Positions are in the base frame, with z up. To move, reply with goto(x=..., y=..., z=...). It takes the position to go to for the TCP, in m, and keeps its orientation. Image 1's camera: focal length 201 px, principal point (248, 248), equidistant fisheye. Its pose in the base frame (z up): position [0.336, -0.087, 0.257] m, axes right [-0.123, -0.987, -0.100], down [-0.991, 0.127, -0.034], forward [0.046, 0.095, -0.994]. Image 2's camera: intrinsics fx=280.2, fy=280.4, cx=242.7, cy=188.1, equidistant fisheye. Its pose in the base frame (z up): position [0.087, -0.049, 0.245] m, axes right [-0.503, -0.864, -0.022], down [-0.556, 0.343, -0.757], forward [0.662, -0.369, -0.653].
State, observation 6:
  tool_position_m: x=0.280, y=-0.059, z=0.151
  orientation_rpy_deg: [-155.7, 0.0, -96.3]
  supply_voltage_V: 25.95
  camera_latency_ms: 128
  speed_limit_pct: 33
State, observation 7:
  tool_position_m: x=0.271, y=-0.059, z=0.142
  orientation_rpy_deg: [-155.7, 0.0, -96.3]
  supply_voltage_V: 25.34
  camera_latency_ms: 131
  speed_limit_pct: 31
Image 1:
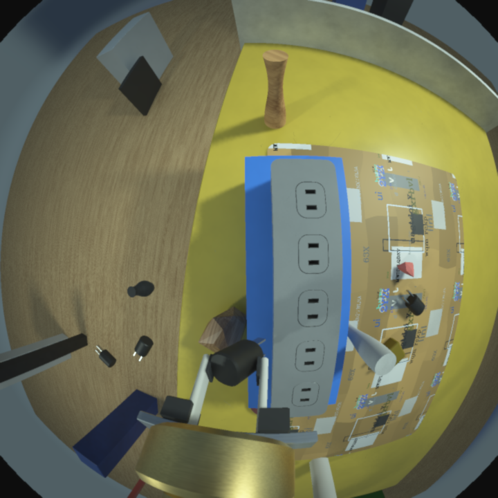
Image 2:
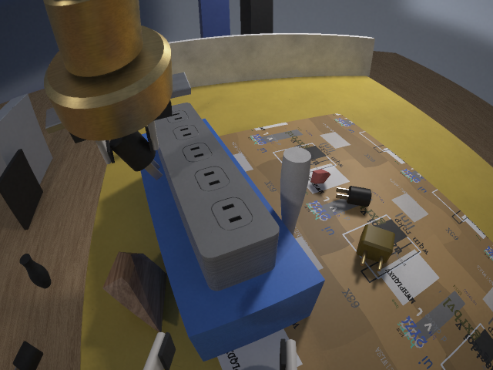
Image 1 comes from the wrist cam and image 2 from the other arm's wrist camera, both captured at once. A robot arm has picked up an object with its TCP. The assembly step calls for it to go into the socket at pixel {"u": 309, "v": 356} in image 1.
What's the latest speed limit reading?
31%
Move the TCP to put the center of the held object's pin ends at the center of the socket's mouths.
goto(x=0.252, y=-0.096, z=0.134)
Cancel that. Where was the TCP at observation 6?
x=0.280, y=-0.059, z=0.151
